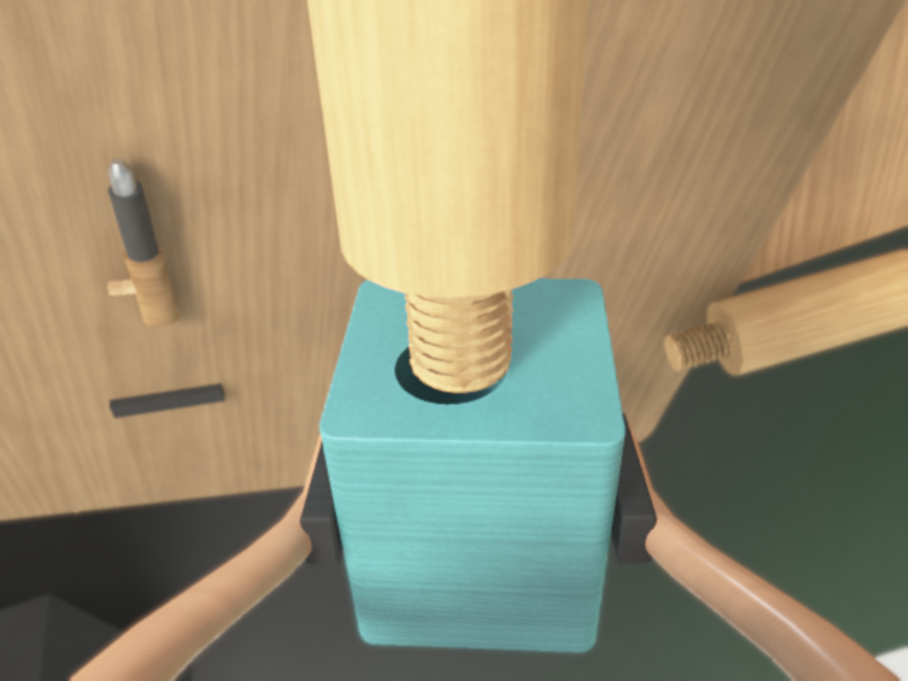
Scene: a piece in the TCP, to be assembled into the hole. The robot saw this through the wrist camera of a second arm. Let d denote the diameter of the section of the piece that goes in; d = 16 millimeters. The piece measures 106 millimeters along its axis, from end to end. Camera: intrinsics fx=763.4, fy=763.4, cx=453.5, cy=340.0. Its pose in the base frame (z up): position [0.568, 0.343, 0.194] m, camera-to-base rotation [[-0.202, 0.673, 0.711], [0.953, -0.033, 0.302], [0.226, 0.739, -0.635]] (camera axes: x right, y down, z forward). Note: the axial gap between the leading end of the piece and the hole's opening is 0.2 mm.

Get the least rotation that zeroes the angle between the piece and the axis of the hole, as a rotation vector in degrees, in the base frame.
[0, 0, 0]
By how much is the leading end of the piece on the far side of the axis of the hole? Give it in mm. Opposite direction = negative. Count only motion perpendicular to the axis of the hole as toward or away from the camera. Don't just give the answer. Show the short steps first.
Leading end at (461, 361), hole at (450, 366)
Gap along the axis ≈ 0.2 mm
Pushed straight in, it lands at (461, 362)
Its miss has a component of 3.6 px farther from the camera
Scale that way ≈ 4.06 px/mm
Offset = 3.6 / 4.06 = 0.9 mm
Answer: 0.9
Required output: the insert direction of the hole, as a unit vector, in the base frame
[0.96, 0.19, 0.21]
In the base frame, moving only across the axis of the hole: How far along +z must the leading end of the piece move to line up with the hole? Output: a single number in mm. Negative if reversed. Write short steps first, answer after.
Move right ≈ -1.7 mm, along [-0.23, 0.95, 0.20]
Move farther from the camera ≈ -0.9 mm, along [0.16, 0.24, -0.96]
z: -1.7 × 0.2 + -0.9 × -0.96 = 0.5 mm
Answer: 0.5
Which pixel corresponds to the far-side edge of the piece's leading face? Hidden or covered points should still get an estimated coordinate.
(459, 334)
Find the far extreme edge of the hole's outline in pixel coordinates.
(449, 332)
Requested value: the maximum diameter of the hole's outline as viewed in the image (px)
112 px
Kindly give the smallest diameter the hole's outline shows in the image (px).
71 px
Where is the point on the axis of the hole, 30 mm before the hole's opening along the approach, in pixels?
(442, 191)
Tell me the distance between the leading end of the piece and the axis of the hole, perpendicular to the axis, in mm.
1.9 mm
